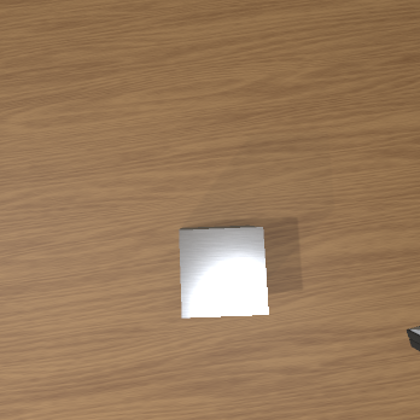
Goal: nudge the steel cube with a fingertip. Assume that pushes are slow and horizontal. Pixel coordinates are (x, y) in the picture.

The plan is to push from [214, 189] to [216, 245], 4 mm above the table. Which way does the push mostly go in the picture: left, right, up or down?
down

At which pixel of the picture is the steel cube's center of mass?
[219, 265]

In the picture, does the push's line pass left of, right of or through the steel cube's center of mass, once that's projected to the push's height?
Through it

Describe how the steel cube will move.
It slides along with almost no turn.
